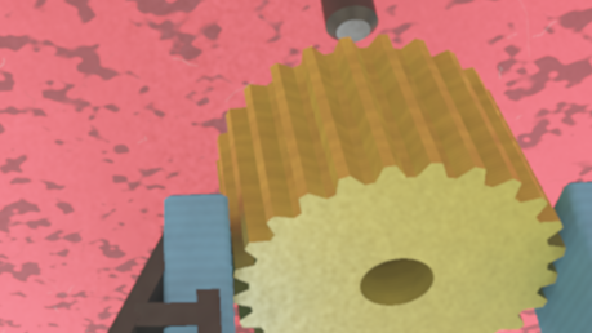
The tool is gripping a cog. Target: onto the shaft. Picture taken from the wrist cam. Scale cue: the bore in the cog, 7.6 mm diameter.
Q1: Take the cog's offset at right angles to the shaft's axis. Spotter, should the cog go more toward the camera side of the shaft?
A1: Yes
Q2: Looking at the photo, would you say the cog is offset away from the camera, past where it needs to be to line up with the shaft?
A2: Yes
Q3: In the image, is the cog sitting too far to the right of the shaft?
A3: No
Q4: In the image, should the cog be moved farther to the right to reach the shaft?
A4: Yes
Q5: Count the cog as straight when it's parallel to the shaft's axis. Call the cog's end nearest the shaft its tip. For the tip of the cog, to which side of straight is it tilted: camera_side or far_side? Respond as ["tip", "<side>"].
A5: ["tip", "far_side"]
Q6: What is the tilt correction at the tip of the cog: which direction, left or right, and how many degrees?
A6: Right, 5°
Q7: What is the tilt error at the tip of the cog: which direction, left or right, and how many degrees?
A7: Left, 5°
